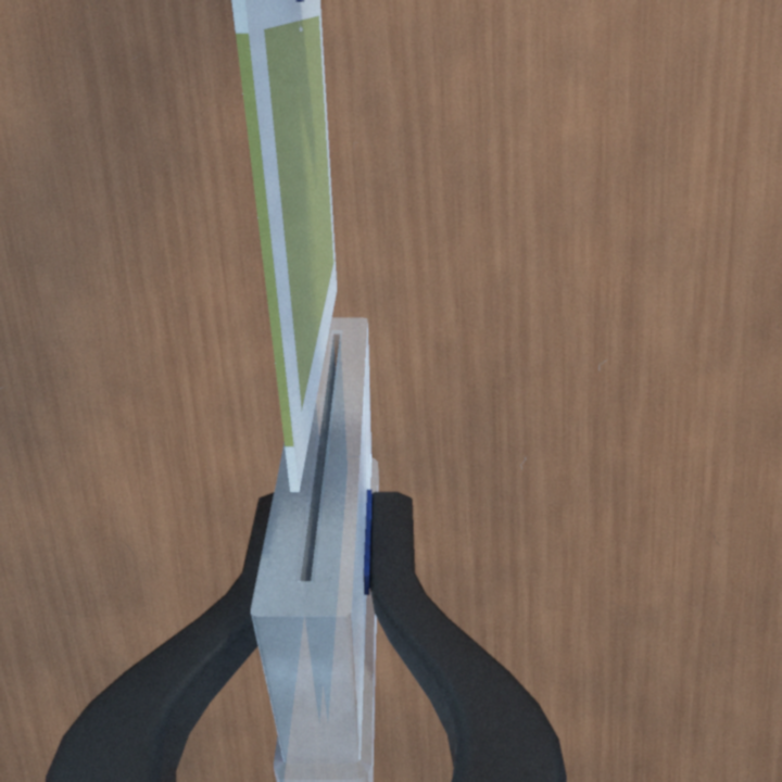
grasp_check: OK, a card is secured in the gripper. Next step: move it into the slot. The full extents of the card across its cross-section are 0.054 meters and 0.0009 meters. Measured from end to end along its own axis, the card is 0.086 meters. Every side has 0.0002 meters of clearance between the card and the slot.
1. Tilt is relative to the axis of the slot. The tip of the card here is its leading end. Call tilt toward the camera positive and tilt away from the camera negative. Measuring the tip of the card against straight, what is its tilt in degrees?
+5°
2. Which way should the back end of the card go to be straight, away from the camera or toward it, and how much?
Toward the camera, 5 degrees.
